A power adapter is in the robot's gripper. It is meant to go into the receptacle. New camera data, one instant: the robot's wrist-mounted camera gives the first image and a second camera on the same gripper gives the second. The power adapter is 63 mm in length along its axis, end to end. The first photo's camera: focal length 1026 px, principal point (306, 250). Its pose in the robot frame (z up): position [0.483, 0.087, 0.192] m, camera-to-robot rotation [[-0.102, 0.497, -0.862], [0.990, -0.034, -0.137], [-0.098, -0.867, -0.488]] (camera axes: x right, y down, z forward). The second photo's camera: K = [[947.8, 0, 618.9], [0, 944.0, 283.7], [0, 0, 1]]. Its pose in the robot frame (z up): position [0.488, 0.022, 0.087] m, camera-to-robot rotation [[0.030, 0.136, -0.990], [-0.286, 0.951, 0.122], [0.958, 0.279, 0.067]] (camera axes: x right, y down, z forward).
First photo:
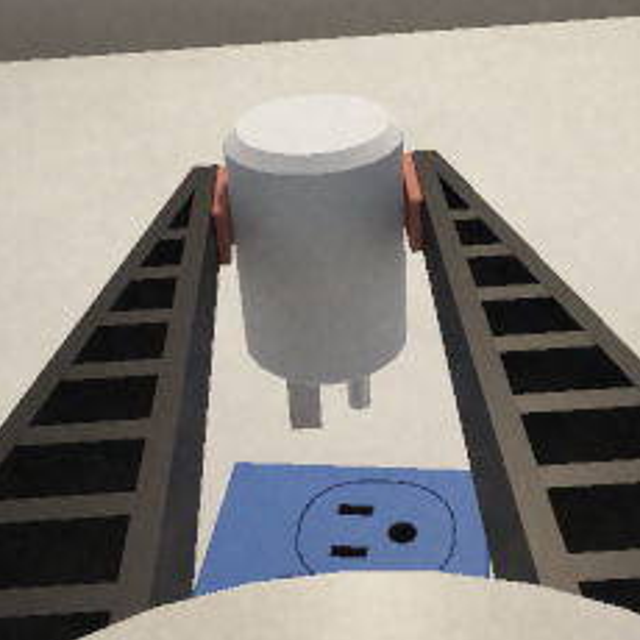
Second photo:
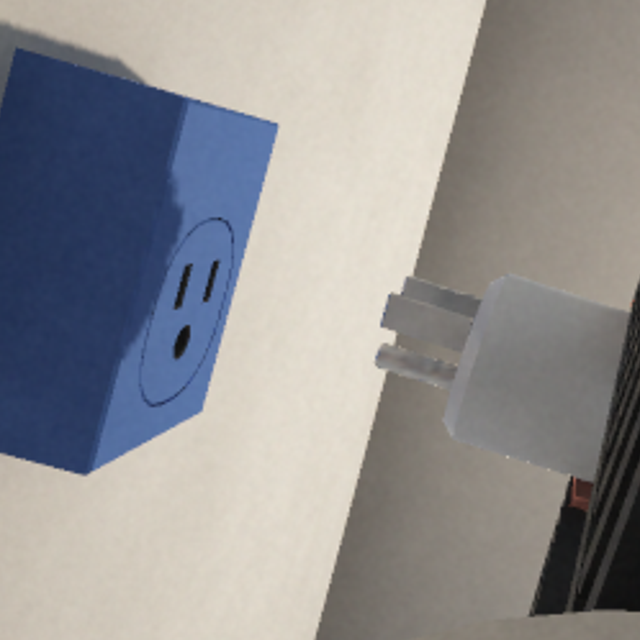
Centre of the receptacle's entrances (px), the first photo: (375, 531)
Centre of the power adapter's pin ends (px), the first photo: (330, 406)
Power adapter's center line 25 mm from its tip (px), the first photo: (324, 304)
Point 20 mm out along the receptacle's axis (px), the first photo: (369, 461)
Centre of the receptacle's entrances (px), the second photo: (190, 311)
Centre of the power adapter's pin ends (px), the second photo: (386, 325)
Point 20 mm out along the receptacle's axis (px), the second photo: (299, 341)
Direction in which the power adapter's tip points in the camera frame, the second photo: [-0.95, -0.31, -0.07]
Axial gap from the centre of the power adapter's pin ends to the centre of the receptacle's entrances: 34.0 mm
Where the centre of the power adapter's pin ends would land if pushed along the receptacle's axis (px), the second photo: (201, 273)
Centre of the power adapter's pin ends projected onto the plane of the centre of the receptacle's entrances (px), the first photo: (344, 527)

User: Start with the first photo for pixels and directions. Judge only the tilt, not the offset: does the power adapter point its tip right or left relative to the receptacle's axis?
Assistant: Left

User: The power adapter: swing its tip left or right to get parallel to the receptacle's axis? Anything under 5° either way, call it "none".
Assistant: none

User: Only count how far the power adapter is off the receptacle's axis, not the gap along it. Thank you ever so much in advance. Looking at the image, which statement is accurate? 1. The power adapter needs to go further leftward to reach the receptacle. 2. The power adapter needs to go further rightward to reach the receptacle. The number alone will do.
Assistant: 2

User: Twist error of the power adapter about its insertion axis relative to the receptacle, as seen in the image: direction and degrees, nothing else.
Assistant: counterclockwise 10°

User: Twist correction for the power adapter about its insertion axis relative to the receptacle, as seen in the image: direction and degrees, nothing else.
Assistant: clockwise 10°

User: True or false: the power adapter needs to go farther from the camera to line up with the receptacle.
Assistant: False

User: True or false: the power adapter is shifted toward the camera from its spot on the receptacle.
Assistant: False

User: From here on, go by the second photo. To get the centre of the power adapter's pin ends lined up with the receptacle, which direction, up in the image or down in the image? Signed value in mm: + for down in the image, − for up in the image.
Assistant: 7.1

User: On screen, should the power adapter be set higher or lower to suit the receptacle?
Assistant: lower
